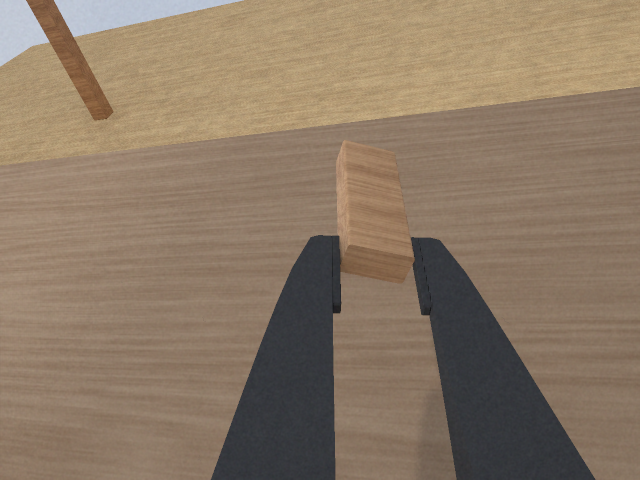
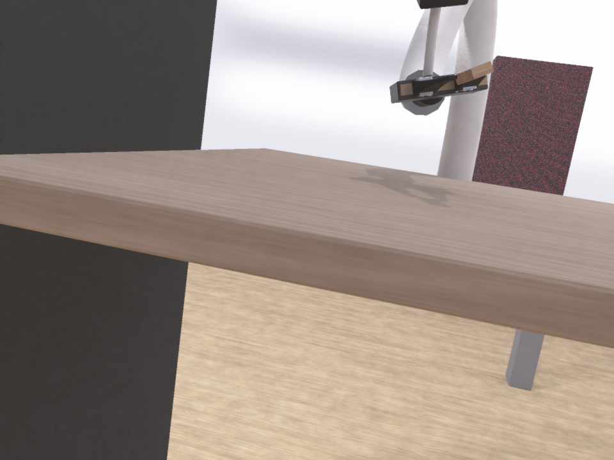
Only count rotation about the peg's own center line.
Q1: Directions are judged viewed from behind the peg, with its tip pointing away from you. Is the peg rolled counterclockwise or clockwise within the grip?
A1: clockwise
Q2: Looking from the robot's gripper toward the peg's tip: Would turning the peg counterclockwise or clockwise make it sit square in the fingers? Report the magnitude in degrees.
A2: 13.8° counterclockwise
